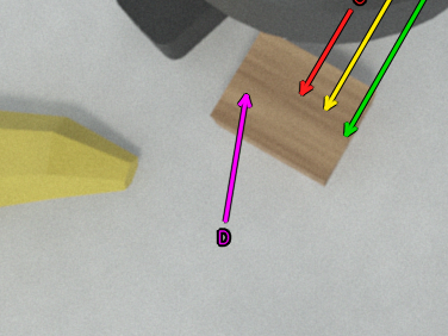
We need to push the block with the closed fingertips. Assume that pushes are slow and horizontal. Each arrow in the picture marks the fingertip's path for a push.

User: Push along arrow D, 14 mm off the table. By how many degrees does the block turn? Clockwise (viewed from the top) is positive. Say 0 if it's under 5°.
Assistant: 43
